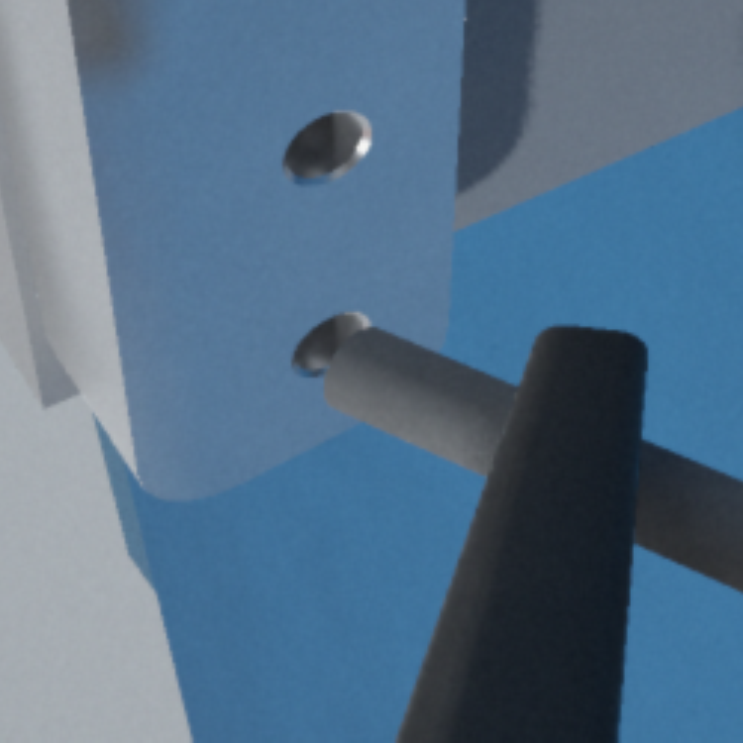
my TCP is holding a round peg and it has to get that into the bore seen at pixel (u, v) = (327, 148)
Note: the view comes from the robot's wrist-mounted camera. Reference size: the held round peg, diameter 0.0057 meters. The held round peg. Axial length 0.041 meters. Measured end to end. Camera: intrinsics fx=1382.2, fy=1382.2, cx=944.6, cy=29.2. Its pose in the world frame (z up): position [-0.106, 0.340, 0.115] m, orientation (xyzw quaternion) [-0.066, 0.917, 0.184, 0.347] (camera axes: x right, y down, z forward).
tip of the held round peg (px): (357,368)
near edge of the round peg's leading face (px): (337,349)
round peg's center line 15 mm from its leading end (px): (537,446)
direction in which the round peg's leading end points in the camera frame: [-0.91, -0.25, 0.33]

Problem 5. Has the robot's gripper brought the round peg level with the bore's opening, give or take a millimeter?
no
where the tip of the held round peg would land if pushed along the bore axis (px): (220,198)
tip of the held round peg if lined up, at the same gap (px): (467,305)
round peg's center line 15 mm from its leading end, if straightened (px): (481,523)

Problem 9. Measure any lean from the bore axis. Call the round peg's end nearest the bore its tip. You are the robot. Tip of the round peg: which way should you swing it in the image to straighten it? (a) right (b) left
a

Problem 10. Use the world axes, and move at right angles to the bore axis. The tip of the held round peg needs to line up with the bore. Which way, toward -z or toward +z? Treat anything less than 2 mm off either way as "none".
-z

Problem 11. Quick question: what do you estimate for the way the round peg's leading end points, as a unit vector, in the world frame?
[0.95, -0.11, 0.30]

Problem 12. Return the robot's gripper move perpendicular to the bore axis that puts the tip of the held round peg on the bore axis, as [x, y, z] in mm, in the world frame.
[-0.3, -1.0, -8.2]

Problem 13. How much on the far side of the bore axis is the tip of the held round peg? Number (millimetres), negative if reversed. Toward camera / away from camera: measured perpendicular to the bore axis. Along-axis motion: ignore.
-2.4

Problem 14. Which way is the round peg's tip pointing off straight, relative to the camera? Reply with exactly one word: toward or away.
away

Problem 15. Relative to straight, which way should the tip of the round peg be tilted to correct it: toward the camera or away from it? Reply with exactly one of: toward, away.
toward

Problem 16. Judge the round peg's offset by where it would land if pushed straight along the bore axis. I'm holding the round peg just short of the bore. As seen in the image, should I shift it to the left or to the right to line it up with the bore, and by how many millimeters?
To the right, 7.9 mm

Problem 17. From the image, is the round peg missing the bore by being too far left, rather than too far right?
Yes
